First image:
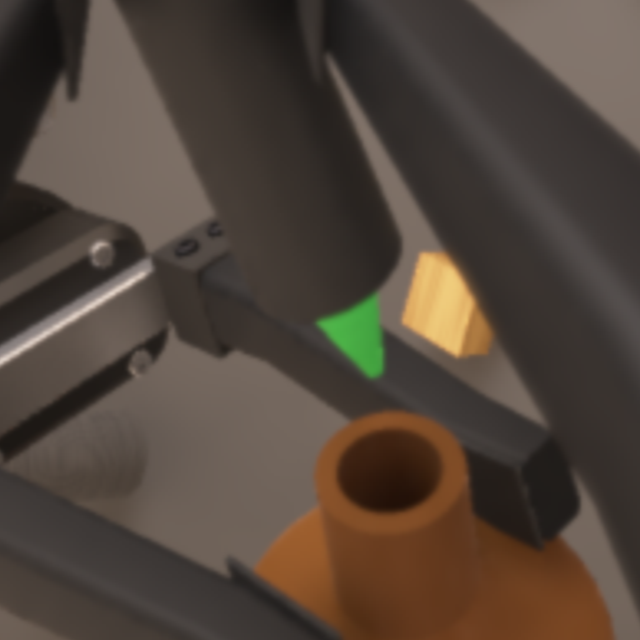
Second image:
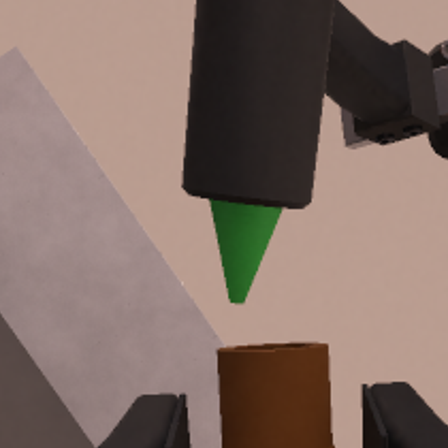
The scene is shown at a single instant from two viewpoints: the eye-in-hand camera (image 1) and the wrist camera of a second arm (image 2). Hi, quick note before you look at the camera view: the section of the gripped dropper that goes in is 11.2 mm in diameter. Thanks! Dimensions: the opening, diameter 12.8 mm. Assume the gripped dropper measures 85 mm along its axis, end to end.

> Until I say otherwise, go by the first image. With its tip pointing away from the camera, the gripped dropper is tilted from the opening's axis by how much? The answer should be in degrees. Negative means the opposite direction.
-2

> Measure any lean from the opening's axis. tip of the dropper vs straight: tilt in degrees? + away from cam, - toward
-2°

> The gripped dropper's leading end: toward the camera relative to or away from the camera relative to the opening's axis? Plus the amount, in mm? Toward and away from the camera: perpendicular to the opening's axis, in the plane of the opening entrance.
Away, 8.3 mm

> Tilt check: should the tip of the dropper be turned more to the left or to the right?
left

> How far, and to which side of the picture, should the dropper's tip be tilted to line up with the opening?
13° to the left
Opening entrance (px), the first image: x=389, y=469
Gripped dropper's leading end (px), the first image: x=374, y=370
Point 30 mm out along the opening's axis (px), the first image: x=356, y=259
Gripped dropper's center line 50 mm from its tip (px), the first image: x=220, y=25
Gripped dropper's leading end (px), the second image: x=236, y=302
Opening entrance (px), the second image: x=272, y=346
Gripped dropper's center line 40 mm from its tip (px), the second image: x=263, y=22
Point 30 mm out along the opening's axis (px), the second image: x=264, y=158
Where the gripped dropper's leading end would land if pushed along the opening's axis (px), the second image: x=239, y=350
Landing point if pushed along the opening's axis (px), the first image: x=382, y=417

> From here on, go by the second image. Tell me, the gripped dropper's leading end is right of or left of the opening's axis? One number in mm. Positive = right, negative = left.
-5.3

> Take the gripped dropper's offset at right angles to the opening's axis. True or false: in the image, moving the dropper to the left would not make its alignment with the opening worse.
False

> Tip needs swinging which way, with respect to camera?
Toward the camera.
